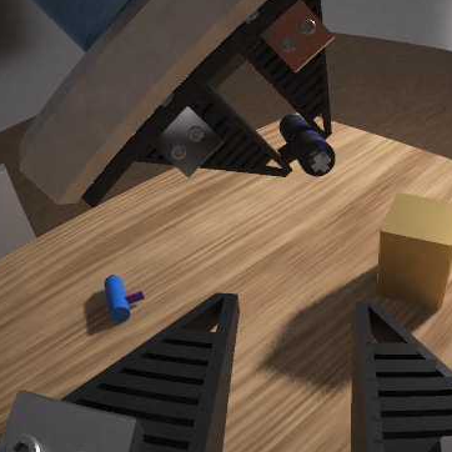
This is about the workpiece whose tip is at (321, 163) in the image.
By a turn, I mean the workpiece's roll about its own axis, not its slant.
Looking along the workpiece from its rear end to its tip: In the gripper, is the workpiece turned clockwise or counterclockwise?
counterclockwise
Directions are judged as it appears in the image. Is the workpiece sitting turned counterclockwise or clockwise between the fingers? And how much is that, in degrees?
clockwise, 9 degrees
